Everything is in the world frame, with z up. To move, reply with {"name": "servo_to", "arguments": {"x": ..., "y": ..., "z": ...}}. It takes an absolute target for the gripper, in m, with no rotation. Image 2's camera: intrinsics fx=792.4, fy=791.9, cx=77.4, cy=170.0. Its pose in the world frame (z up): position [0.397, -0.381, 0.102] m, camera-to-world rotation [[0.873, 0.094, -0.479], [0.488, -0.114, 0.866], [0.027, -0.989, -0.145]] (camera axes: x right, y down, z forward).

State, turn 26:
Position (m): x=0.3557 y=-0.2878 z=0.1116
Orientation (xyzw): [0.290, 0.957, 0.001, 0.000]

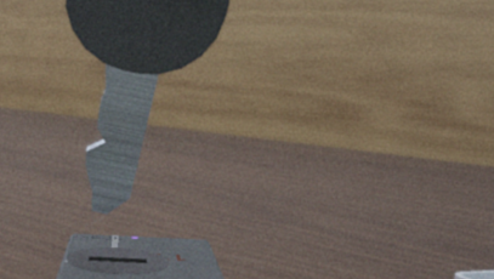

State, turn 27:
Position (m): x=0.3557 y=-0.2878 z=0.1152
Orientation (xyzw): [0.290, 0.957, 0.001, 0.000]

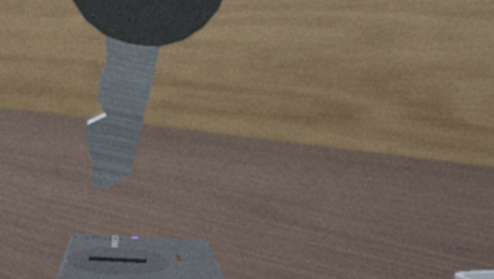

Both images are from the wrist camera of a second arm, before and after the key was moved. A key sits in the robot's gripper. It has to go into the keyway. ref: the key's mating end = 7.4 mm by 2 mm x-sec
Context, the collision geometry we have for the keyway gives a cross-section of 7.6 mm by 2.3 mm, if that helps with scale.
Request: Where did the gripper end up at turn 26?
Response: x=0.3557 y=-0.2878 z=0.1116
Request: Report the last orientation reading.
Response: [0.290, 0.957, 0.001, 0.000]
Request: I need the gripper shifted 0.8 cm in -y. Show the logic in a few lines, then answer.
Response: Now at x=0.3557 y=-0.2878 z=0.1152
Move by x=0.0000 y=-0.0080 z=0.0000
x: 0.3557 + 0.0000 = 0.3557
y: -0.2878 - 0.0080 = -0.2958
z: 0.1152 + 0.0000 = 0.1152
So: {"name": "servo_to", "arguments": {"x": 0.3557, "y": -0.2958, "z": 0.1152}}
